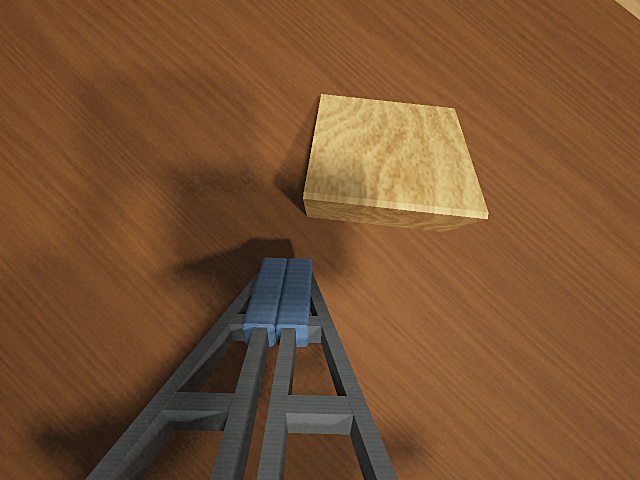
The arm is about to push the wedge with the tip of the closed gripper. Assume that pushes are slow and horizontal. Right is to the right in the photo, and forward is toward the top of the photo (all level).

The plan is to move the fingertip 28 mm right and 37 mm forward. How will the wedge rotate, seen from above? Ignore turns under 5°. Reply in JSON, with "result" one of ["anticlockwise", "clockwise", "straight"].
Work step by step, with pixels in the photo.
The push goes from (288, 267) to (371, 158).
In the photo, it goes mostly up.
The center of mass is at (385, 171). Projected to the push's height, it's at (389, 164).
The push's line passes left of the center of mass.
Pushing up, left of the center of mass, turns it clockwise.
Answer: {"result": "clockwise"}

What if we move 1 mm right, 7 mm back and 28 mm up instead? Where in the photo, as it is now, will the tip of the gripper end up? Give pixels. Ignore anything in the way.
(279, 301)

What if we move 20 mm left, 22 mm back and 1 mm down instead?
(225, 334)

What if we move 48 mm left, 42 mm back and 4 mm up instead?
(121, 410)

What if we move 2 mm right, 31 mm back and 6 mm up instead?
(293, 372)
